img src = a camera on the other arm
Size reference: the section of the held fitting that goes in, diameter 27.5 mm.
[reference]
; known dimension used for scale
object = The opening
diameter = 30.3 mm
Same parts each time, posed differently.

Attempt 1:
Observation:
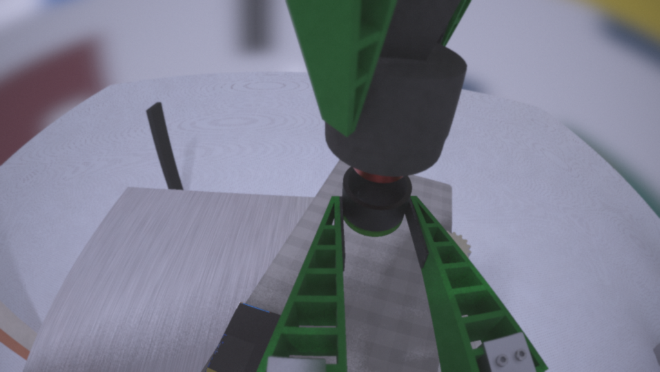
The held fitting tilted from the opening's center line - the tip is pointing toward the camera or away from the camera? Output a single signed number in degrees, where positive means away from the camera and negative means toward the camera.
0
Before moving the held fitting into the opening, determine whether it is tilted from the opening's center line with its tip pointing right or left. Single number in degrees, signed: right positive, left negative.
0
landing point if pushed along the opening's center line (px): [376, 182]

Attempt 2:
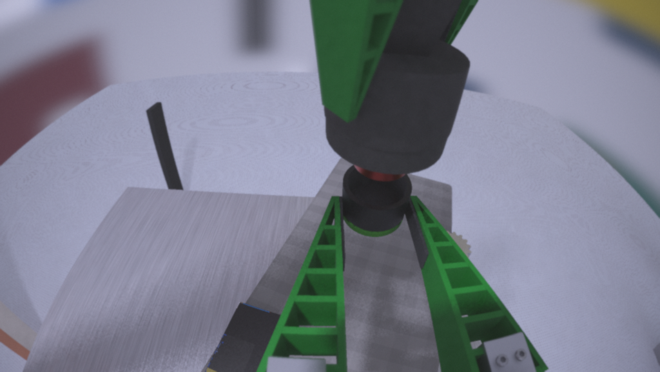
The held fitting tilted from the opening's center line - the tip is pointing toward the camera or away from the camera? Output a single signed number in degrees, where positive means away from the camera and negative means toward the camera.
0
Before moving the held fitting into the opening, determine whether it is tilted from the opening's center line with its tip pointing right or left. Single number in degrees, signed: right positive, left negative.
0
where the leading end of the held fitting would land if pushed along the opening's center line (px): [377, 183]

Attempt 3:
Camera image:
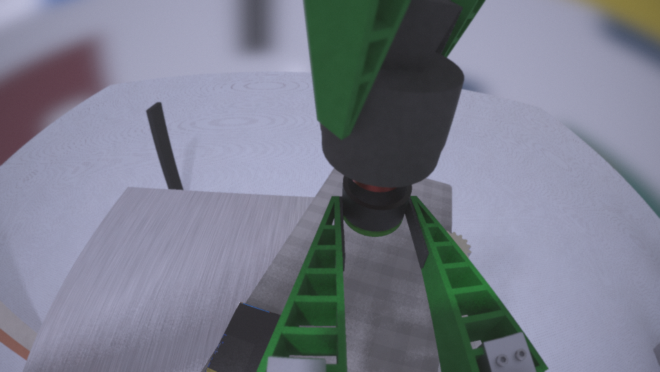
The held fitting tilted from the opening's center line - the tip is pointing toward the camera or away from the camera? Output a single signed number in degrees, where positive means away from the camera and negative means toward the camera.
0
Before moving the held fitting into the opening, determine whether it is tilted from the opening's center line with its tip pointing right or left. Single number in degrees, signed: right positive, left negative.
0
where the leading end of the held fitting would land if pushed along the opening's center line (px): [374, 185]

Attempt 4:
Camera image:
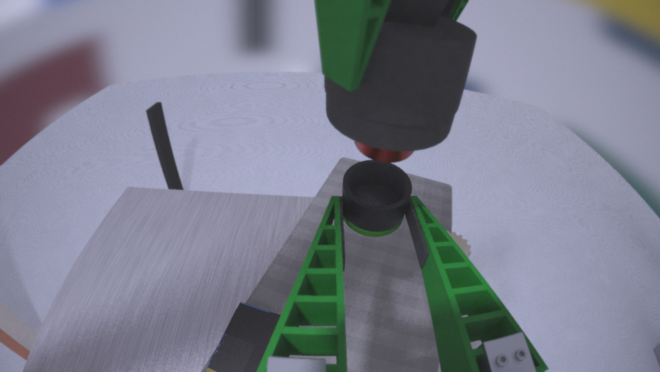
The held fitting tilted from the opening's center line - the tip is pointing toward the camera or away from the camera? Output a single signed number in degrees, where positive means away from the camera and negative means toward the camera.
0
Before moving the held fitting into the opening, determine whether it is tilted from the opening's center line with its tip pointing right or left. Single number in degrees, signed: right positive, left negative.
0
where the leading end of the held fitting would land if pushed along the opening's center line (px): [377, 182]

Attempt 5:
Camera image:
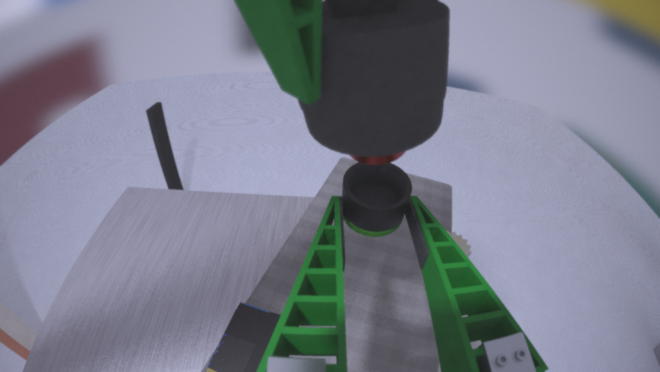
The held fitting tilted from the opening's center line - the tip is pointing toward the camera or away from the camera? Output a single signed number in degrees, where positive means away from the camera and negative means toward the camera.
5
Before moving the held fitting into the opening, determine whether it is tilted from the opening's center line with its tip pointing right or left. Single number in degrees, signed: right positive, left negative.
9
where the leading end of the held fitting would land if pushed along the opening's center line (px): [369, 191]

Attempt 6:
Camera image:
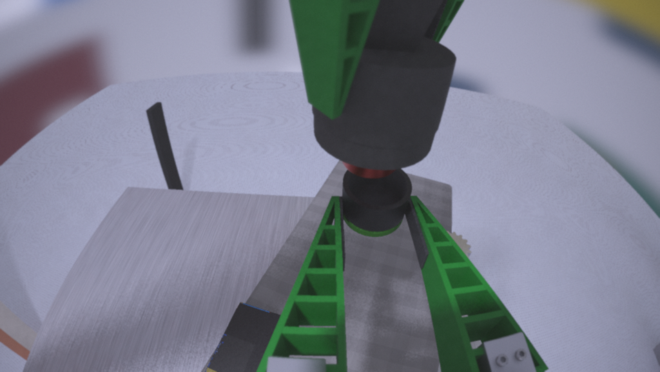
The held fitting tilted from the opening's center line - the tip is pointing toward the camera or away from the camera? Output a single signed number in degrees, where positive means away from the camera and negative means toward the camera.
-1
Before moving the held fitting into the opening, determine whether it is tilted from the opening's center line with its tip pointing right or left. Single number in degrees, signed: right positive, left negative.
-1
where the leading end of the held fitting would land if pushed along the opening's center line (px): [366, 181]
